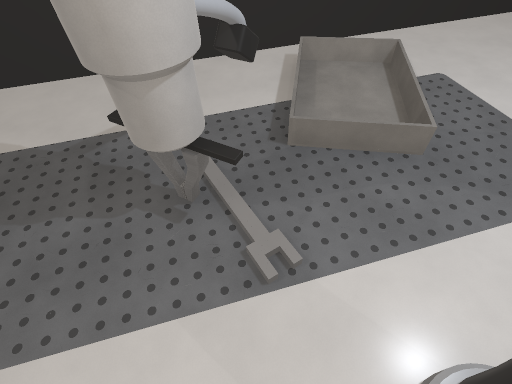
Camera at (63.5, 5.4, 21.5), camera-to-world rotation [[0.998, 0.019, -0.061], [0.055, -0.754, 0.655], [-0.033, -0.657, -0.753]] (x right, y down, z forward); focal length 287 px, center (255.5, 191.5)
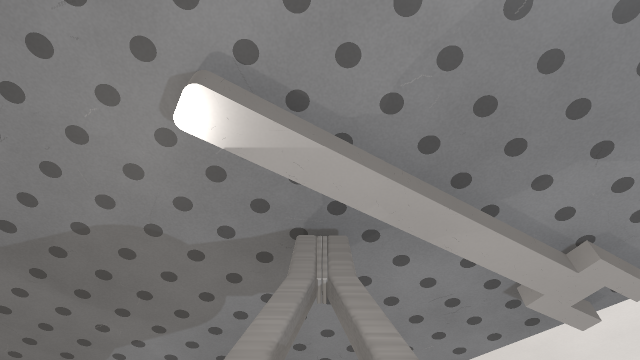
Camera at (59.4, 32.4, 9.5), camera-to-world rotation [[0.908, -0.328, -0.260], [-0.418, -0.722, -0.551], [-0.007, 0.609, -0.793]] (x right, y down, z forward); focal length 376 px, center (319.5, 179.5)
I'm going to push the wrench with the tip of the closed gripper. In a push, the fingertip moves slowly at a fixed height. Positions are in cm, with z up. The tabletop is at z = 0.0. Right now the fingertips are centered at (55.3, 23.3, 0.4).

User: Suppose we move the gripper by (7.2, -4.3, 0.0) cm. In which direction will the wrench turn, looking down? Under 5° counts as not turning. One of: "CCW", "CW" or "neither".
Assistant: CCW

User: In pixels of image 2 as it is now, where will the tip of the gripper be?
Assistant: (550, 266)

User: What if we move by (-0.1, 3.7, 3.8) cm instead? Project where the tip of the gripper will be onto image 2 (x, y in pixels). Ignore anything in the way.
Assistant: (246, 274)
